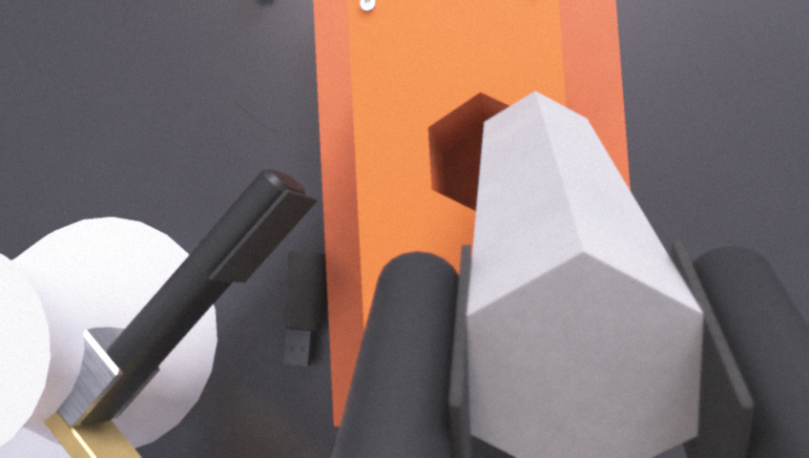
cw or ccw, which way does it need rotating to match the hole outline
ccw

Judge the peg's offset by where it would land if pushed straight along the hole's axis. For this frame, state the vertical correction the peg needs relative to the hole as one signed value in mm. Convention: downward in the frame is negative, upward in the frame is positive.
+1 mm

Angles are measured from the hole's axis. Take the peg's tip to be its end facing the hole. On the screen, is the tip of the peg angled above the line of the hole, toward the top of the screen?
Yes

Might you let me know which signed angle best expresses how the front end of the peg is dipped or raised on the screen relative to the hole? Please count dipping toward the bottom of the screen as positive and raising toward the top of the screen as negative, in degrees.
-20.6°

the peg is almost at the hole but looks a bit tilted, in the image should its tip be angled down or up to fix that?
its tip should be angled down.

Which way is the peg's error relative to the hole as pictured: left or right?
Right

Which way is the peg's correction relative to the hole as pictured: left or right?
Left
